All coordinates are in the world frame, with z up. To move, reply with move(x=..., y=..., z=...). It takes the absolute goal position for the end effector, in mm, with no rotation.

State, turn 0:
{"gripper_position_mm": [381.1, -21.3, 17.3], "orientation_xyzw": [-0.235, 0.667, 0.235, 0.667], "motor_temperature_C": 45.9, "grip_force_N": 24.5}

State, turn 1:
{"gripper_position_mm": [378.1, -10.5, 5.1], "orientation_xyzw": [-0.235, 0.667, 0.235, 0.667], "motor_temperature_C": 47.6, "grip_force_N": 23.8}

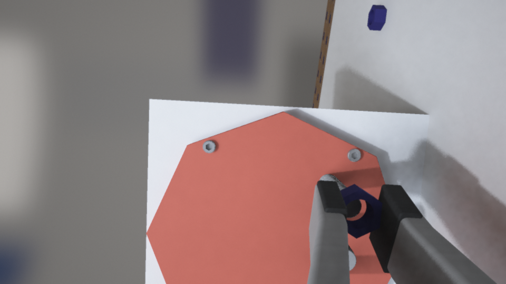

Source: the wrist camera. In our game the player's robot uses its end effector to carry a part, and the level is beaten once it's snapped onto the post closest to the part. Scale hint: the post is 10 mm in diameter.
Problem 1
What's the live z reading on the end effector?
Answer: 5.1
